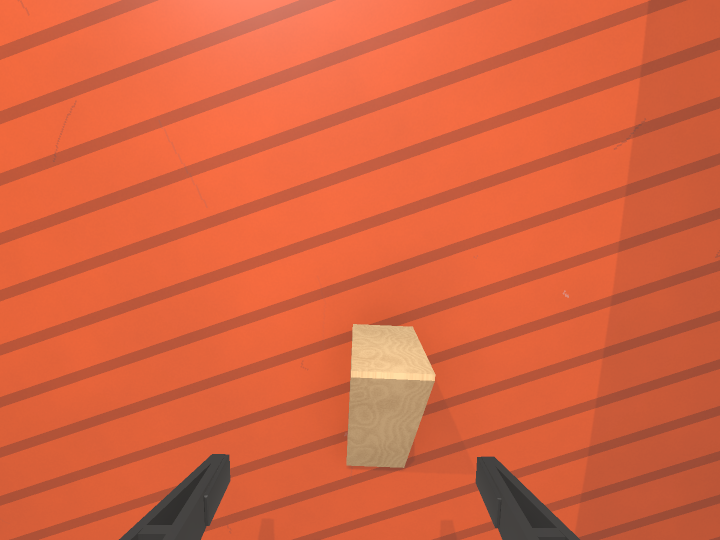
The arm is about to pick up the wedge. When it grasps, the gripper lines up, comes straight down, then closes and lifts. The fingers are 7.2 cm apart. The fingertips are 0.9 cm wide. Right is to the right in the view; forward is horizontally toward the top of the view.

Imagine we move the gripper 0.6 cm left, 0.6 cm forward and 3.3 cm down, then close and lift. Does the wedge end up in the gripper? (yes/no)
yes

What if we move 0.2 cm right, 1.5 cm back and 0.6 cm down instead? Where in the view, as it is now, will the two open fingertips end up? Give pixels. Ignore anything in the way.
[246, 498] and [475, 500]
